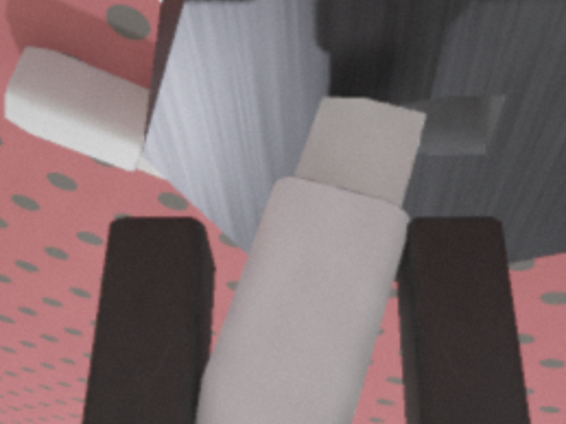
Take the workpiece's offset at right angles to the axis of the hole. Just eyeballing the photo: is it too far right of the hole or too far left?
It's too far left.
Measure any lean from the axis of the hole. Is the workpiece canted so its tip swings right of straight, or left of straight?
Right
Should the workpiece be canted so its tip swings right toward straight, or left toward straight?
Left
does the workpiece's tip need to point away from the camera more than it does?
yes
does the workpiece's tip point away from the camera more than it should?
no
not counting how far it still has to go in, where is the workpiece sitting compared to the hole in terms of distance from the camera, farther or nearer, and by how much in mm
nearer, 7 mm
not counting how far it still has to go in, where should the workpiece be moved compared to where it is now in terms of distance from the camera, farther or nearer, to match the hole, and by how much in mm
farther, 7 mm
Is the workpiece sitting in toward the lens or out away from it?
in
